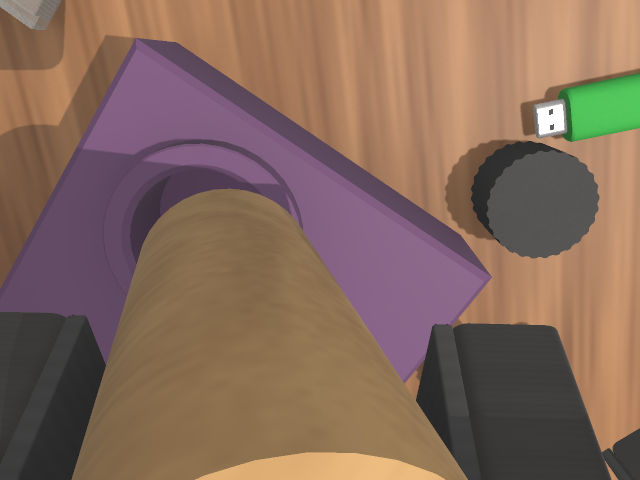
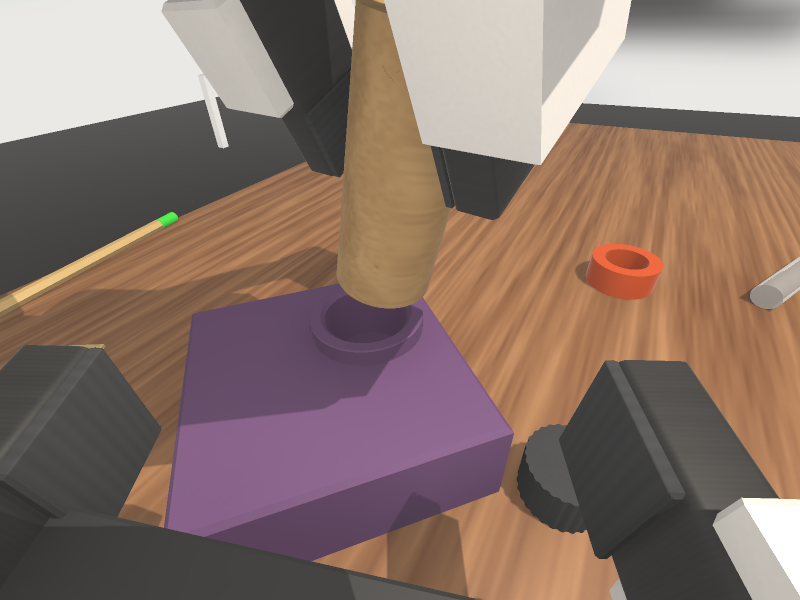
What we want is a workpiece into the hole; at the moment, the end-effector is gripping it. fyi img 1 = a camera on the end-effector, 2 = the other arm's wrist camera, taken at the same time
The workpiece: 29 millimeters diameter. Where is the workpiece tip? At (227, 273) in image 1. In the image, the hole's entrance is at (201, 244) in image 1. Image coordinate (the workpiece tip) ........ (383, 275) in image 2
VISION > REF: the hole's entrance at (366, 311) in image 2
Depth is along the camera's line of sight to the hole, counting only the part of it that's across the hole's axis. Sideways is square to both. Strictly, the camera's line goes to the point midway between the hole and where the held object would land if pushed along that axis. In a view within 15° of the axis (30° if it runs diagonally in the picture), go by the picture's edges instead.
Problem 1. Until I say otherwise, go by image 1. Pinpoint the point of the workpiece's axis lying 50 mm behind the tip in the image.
(258, 468)
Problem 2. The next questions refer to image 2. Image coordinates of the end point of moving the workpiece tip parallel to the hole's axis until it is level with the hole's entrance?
(385, 319)
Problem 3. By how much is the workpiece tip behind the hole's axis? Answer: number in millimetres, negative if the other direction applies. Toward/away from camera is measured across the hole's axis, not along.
-5.1
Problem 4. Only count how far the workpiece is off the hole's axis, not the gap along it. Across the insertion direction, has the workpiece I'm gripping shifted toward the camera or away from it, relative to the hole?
It has shifted toward the camera.
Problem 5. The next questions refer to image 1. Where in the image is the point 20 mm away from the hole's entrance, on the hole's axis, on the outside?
(176, 281)
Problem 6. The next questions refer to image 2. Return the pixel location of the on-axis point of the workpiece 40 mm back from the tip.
(405, 150)
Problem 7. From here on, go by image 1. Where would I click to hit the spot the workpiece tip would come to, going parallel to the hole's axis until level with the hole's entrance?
(243, 241)
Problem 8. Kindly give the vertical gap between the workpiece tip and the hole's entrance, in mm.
17.9 mm
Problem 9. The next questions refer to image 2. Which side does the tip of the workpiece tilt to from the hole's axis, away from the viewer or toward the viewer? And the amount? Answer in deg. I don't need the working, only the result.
Away, 8°
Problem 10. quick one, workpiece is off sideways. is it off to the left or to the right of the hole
to the right
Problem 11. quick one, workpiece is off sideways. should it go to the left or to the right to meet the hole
to the left
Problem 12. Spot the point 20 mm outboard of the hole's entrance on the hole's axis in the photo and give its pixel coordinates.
(361, 262)
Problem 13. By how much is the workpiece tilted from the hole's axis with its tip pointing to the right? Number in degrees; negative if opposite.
-10
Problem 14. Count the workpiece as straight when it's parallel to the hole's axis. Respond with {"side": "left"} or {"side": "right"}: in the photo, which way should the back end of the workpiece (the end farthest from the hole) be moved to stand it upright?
{"side": "left"}
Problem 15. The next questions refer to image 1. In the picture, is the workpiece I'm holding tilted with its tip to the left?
Yes
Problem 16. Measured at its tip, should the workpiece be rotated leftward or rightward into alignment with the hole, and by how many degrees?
Rightward, 10°
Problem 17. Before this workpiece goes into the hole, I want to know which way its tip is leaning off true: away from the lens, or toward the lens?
Away from the lens
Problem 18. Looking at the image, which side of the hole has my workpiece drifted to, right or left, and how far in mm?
Right, 6.7 mm
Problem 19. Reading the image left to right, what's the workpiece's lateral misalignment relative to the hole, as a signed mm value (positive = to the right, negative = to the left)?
+6.7 mm
